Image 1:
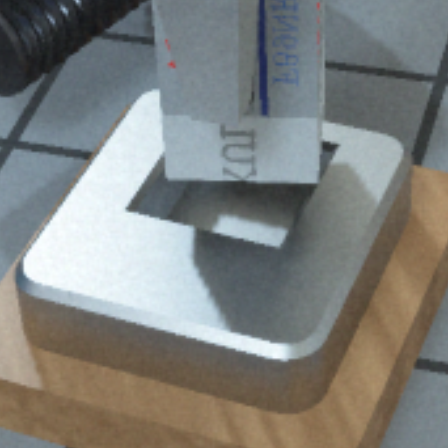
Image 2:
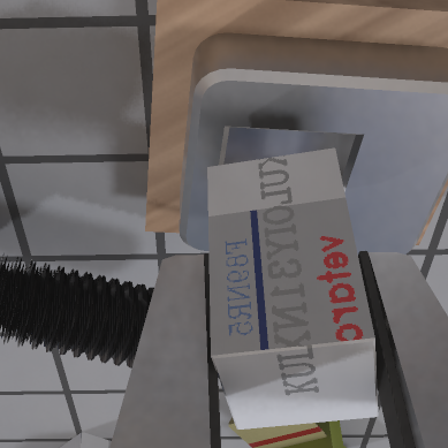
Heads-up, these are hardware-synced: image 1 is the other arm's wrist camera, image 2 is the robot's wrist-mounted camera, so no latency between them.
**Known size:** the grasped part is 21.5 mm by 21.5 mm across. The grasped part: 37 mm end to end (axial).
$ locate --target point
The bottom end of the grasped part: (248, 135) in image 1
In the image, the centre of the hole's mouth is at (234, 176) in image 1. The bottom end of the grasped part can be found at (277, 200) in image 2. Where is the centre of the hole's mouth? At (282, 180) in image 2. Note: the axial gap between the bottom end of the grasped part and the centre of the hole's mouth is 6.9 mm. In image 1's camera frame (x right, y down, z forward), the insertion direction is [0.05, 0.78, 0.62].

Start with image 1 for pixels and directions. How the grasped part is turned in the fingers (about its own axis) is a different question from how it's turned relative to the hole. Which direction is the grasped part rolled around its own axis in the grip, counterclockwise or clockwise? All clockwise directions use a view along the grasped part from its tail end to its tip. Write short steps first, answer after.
Across its tip, its midline runs from (175, 133) to (321, 137)
Square in the fingers, that would run from (178, 124) to (319, 146)
So it's rolled about 11° counterclockwise
Answer: Counterclockwise

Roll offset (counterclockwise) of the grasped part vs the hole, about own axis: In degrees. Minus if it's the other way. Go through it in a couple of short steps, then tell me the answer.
Across its tip, its midline runs from (175, 133) to (321, 137)
Matched to the hole, that would run from (180, 121) to (317, 150)
So it's rolled about 17° counterclockwise
Answer: 17

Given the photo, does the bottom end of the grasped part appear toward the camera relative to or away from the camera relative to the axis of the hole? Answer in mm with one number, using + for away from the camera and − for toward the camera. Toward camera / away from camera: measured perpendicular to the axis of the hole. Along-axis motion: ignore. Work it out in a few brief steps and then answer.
Image 1: tip at (248, 135), hole at (234, 176)
Image 2: tip at (277, 200), hole at (282, 180)
Let g be the gap along the axis, d the offset away from image 1's camera, and s the offset to the right in image 1
s ≈ 2.3 mm
In image 1 it looks 5.9 mm out along the axis: 0.77 g + 0.64 d = 5.9
In image 2 it looks -1.3 mm across the axis (right is positive): -0.99 d - 0.14 s = -1.3
Solving: g = 6.8 mm, d = 1.0 mm
Answer: 1.0

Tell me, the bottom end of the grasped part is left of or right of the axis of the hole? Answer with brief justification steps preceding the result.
Tip at (248, 135), hole at (234, 176)
Gap along the axis ≈ 6.9 mm
Pushed straight in, it lands at (249, 171)
Its miss has a component of 15.8 px right
Scale that way ≈ 6.74 px/mm
Offset = 15.8 / 6.74 = 2.3 mm
Answer: Right

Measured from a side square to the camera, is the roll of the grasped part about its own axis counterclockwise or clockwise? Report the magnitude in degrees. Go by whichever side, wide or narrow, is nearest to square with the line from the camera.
6° clockwise
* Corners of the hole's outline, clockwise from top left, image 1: (193, 117), (331, 146), (278, 242), (133, 207)
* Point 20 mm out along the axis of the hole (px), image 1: (228, 67)
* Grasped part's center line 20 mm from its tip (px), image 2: (288, 290)
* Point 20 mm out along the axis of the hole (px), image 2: (293, 264)
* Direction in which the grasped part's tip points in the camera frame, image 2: [0.01, -0.72, 0.70]
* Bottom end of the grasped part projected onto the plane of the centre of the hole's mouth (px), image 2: (274, 173)

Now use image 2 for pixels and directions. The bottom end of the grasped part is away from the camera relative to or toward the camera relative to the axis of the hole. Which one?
Toward

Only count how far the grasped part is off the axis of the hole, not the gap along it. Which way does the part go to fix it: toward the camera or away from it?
Away from the camera, 2.2 mm.

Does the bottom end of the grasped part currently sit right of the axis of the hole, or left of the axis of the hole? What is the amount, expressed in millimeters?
1.3 mm left

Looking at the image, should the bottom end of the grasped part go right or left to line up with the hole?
Right
